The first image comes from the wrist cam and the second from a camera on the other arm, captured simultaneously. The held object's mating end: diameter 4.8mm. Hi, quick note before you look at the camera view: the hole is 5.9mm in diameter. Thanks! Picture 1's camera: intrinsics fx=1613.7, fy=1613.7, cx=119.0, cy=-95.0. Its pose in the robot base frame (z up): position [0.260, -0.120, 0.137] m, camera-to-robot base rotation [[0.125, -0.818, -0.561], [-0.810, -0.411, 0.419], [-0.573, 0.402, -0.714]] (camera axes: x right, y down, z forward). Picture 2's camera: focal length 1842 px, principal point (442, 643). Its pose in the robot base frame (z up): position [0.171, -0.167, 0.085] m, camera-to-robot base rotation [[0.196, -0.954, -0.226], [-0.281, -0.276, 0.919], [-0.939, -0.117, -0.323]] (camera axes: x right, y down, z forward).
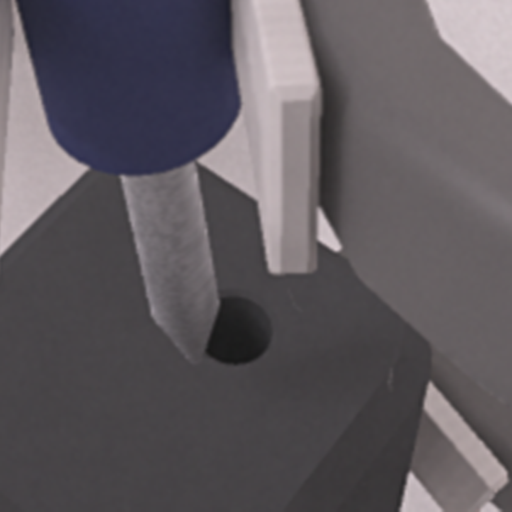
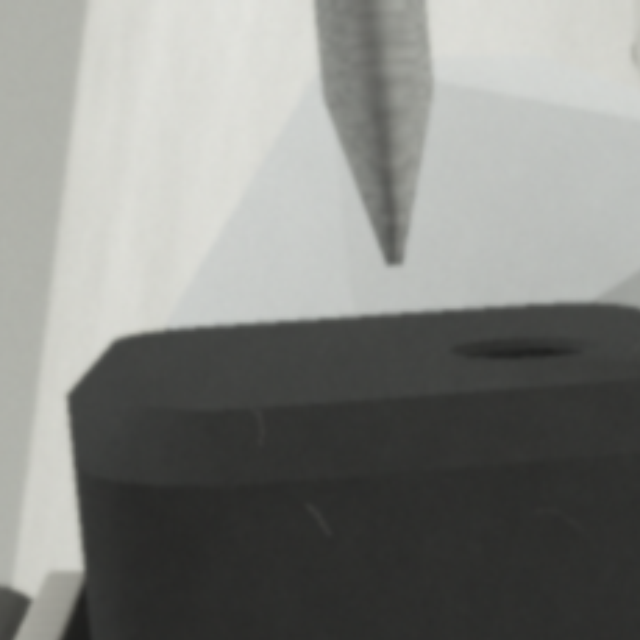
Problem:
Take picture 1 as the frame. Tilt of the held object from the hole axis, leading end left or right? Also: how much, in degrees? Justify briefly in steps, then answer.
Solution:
Leading end at (196, 360)
30 mm back along its center line: (141, 86)
If it were straight, that would be at (198, 108)
The difference has a component of 57.9 px left
At about 16.71 px/mm, that's 57.9 / 16.71 = 3.5 mm
Its back end leans asin(3.5 / 30) = 7° that way, so its leading end points right
Answer: 7° right
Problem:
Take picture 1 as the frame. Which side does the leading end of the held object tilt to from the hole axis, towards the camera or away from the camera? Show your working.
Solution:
Leading end at (196, 360)
30 mm back along its center line: (141, 86)
If it were straight, that would be at (198, 108)
The difference has a component of 22.1 px away from the camera
At about 13.32 px/mm, that's 22.1 / 13.32 = 1.7 mm
Its back end leans asin(1.7 / 30) = 3° that way, so its leading end points towards the camera
Answer: Towards
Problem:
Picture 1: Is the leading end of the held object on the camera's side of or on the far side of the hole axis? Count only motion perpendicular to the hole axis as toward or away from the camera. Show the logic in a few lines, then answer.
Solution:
Picture 1: leading end at (196, 360), hole at (234, 327)
Picture 2: leading end at (394, 265), hole at (523, 347)
Let g be the gap along the axis, d the offset away from picture 1's camera, and s the offset to the right in picture 1
s ≈ -2.8 mm
In picture 1 it looks -2.5 mm out along the axis: 0.5 g + 0.87 d + 0.02 s = -2.5
In picture 2 it looks 3.7 mm out along the axis: 0.99 g + 0.1 d - 0.08 s = 3.7
Solving: g = 4.0 mm, d = -5.1 mm
Answer: Camera's side
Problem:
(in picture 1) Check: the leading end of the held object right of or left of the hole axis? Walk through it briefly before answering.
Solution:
Leading end at (196, 360), hole at (234, 327)
Gap along the axis ≈ 4.0 mm
Pushed straight in, it lands at (195, 388)
Its miss has a component of 36.8 px left
Scale that way ≈ 13.29 px/mm
Offset = 36.8 / 13.29 = 2.8 mm
Answer: Left
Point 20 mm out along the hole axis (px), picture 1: (240, 175)
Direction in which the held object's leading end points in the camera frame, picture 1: [0.14, 0.74, 0.66]
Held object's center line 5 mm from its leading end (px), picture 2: (383, 146)
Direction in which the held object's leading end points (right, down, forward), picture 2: [0.09, 0.98, 0.17]
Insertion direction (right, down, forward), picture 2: [0.04, 0.96, 0.29]
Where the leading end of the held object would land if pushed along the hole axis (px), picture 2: (399, 359)
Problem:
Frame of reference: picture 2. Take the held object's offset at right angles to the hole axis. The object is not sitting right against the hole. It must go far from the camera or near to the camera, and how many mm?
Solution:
Far from the camera, by 2.1 mm.
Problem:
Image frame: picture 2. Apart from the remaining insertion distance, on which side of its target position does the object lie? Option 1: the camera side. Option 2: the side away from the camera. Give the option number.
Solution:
1
